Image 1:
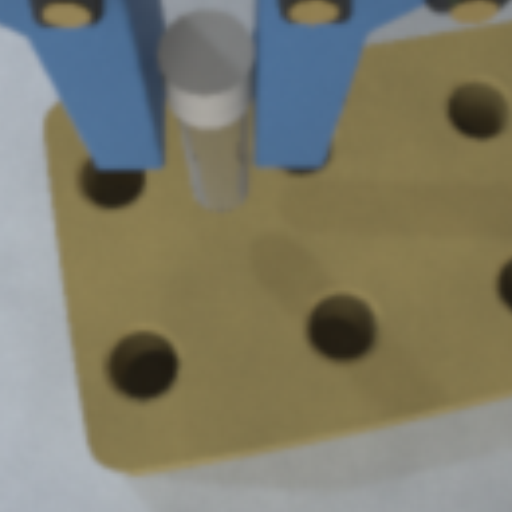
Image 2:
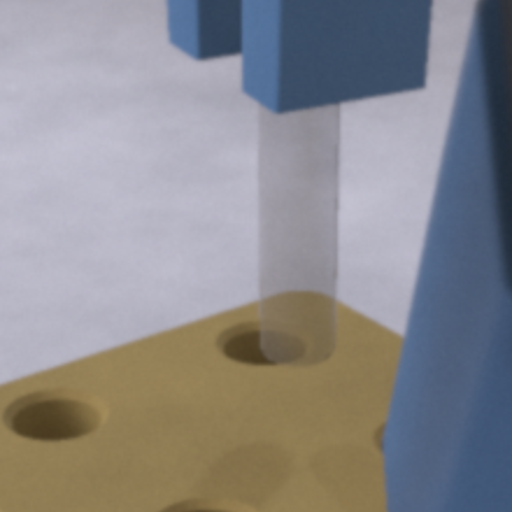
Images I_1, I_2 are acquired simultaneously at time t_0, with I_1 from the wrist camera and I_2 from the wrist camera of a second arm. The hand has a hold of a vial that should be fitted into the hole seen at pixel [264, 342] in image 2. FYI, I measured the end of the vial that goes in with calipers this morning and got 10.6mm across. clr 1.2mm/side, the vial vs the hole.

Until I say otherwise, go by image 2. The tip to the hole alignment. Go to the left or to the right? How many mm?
5 mm left
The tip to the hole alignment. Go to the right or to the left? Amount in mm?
5 mm left
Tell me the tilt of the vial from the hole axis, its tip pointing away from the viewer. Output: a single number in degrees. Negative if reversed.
-0.4
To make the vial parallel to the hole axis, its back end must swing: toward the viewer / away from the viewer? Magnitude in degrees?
0.4 deg toward
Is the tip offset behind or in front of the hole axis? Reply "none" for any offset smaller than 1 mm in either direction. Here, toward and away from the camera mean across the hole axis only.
In front
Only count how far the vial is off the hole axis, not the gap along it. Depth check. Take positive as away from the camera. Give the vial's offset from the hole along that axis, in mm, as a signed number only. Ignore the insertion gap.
-22
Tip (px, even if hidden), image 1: (221, 186)
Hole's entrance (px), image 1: (112, 175)
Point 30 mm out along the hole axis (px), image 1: (89, 114)
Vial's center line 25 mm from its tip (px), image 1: (215, 135)
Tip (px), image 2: (297, 351)
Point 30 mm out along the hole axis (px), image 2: (265, 157)
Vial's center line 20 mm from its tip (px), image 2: (298, 218)
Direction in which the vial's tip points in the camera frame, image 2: [0.02, 0.84, 0.54]
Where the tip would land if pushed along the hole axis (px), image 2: (296, 411)
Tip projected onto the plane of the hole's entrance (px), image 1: (222, 202)
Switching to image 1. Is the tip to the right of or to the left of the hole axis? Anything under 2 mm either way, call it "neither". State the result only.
Right
